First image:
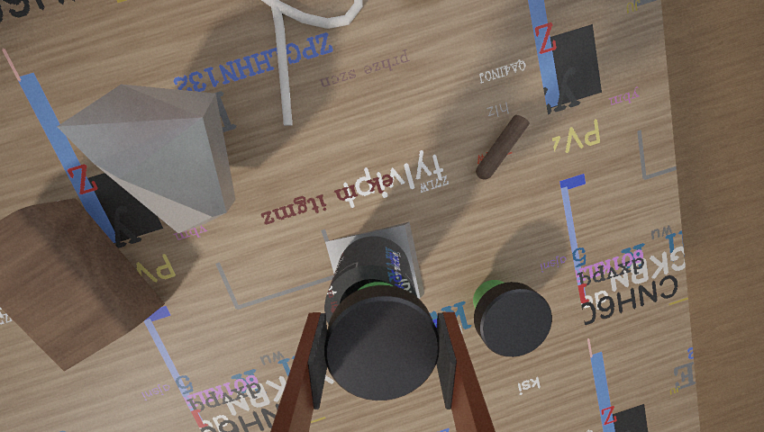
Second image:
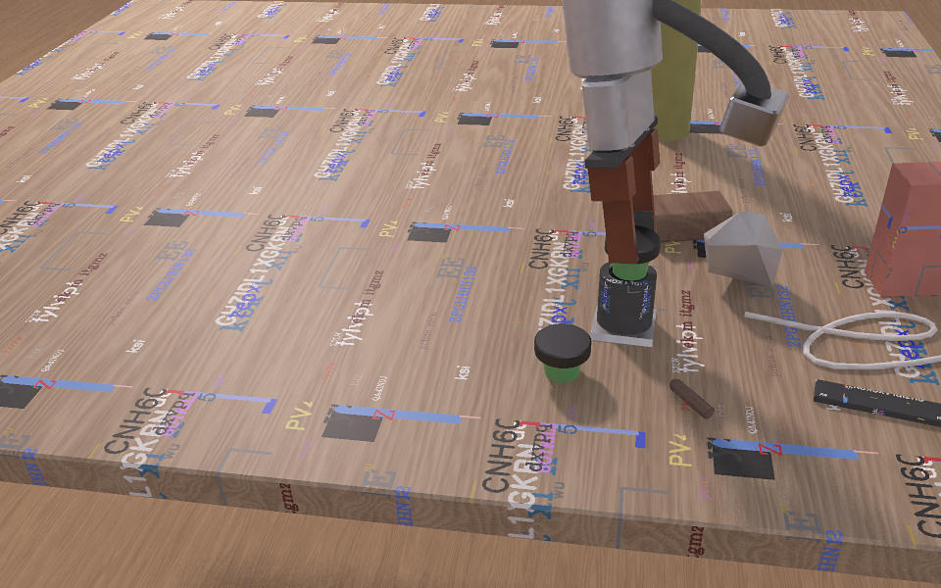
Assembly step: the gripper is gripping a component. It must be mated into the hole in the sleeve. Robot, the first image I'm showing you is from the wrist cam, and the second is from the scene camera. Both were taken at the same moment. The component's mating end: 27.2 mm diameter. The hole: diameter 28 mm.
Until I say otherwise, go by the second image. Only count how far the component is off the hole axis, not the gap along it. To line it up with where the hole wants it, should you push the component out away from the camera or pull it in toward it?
Push out
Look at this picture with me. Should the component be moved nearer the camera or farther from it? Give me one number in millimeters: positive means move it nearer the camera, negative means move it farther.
-3.0 mm
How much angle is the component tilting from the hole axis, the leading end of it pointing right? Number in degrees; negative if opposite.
-1
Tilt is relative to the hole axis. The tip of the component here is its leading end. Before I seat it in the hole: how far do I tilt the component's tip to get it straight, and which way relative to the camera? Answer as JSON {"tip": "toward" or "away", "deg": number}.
{"tip": "toward", "deg": 4}
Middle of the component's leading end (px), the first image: (377, 308)
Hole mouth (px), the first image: (371, 309)
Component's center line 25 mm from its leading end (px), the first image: (382, 347)
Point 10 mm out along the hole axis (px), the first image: (370, 323)
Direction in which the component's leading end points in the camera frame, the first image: [-0.06, -0.17, 0.98]
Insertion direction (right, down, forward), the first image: [0.01, -0.20, 0.98]
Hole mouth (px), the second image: (628, 272)
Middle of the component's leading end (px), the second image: (629, 271)
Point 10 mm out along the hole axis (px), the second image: (629, 259)
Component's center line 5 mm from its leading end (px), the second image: (630, 265)
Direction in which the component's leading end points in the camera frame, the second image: [0.02, 0.83, 0.56]
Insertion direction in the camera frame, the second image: [0.01, 0.87, 0.49]
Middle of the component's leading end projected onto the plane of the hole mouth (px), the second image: (629, 274)
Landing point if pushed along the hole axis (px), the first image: (377, 305)
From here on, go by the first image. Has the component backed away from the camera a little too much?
No
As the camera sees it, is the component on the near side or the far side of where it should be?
the near side
